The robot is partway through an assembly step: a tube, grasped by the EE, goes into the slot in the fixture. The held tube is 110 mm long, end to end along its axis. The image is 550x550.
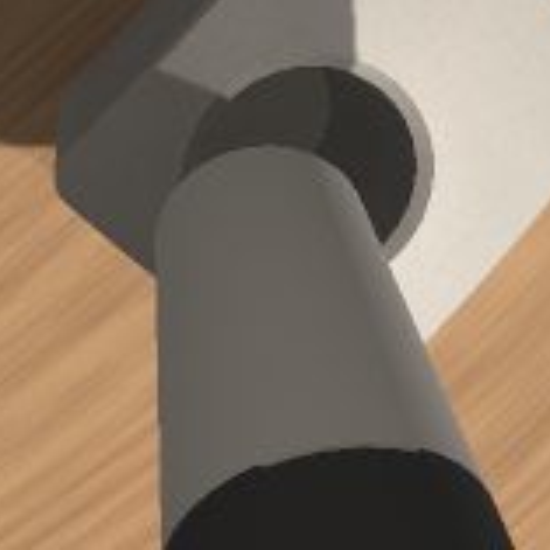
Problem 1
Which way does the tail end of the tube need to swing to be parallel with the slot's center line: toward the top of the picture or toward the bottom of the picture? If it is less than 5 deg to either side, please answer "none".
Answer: up
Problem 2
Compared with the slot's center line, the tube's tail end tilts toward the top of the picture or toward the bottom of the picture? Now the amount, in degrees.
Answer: 10 deg down
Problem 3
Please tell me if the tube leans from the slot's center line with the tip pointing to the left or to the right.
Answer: right
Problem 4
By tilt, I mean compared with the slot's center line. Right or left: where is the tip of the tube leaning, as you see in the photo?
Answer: right
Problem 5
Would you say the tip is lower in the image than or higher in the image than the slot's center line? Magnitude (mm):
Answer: 5 mm lower
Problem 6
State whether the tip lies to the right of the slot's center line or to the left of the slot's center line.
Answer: left
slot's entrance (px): (310, 179)
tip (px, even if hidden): (260, 236)
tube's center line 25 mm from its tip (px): (286, 354)
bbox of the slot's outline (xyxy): [196, 68, 419, 285]
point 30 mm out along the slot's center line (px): (377, 253)
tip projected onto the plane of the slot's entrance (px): (253, 223)
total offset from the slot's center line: 9 mm
